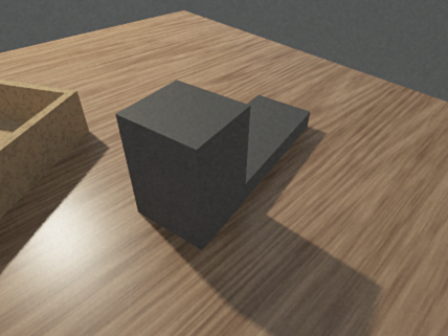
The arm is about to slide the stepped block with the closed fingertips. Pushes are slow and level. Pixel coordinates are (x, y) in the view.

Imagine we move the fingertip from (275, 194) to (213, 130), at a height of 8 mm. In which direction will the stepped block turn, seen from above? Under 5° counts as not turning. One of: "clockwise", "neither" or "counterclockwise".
counterclockwise
